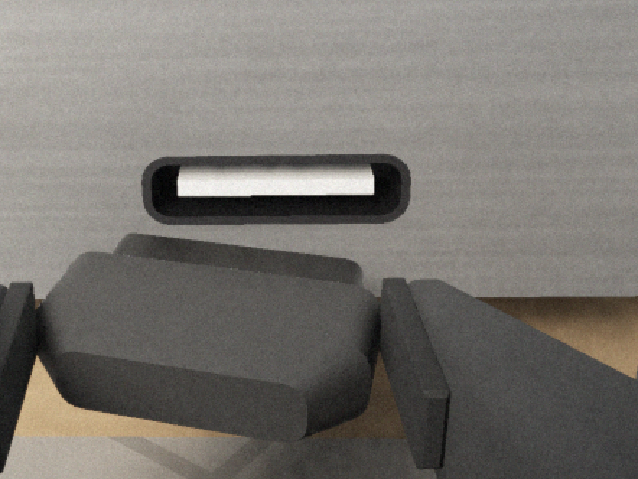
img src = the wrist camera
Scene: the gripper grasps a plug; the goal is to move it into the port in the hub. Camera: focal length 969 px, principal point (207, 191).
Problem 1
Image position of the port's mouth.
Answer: (275, 190)
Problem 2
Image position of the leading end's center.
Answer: (238, 267)
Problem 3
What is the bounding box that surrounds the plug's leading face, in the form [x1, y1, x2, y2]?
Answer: [120, 233, 363, 303]
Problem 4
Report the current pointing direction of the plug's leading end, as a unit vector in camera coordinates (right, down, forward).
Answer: [0.27, -0.44, 0.86]
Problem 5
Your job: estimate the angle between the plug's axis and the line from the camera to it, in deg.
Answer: 34°
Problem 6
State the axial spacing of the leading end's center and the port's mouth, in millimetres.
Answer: 5.6 mm
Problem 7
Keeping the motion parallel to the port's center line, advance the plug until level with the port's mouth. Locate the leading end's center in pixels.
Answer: (239, 246)
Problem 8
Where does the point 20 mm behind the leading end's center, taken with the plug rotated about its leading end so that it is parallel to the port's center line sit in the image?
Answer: (233, 362)
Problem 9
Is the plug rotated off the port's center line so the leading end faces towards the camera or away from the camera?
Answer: Towards
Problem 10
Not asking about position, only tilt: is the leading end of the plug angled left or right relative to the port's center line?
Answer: Right
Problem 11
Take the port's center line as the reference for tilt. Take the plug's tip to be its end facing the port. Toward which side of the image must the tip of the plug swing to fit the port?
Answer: Left
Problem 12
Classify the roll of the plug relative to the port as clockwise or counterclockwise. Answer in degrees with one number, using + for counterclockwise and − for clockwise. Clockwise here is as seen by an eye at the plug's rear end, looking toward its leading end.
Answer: -1
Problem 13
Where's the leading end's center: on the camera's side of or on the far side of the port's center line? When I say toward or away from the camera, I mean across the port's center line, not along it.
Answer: Far side
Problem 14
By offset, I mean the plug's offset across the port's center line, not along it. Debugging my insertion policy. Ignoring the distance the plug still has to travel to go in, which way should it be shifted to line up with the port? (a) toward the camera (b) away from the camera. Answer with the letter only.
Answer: a
